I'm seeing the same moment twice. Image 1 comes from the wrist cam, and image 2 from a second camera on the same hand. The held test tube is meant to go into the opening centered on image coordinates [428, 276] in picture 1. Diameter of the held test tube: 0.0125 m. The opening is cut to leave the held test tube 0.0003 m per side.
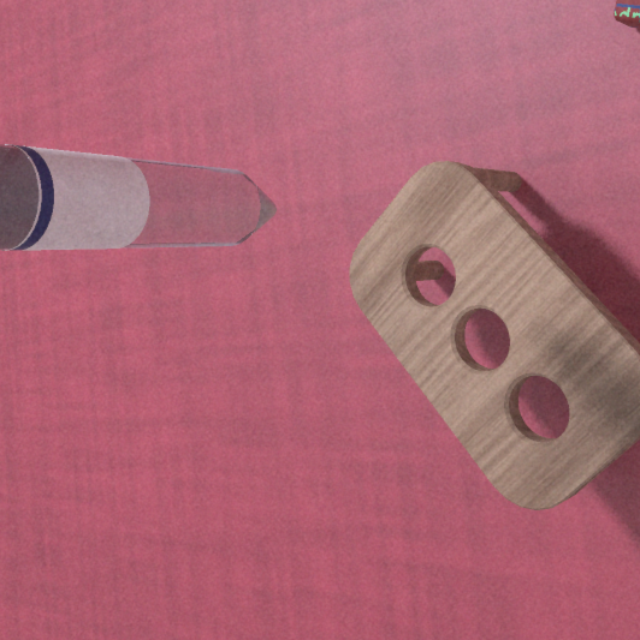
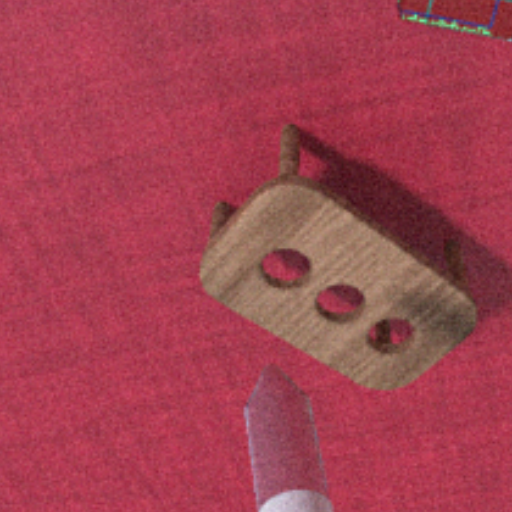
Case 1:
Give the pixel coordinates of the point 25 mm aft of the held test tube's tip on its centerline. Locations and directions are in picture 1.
(170, 205)
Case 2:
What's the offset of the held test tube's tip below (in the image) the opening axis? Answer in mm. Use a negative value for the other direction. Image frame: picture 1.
-13.7
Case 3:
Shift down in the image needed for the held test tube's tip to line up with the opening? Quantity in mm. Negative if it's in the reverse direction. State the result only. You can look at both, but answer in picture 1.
13.7
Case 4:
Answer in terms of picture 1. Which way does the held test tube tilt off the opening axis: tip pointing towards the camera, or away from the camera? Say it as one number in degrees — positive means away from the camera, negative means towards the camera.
8.7
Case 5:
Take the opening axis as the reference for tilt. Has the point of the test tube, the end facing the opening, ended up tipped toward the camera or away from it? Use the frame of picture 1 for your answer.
Away from it
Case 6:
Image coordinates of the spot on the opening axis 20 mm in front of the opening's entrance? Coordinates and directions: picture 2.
(283, 323)
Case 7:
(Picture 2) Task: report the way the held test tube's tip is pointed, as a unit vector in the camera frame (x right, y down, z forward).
[-0.15, -0.71, 0.69]
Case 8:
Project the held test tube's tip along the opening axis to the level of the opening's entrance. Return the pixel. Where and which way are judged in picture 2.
(279, 226)
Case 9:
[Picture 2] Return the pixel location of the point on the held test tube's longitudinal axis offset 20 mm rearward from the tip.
(283, 443)
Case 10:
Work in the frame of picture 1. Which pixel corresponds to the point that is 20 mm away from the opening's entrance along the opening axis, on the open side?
(372, 281)
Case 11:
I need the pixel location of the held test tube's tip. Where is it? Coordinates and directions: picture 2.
(271, 369)
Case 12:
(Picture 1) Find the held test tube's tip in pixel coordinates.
(269, 209)
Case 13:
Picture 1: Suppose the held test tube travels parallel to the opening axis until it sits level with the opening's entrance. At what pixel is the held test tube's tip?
(428, 213)
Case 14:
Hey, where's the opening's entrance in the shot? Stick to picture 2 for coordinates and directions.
(286, 271)
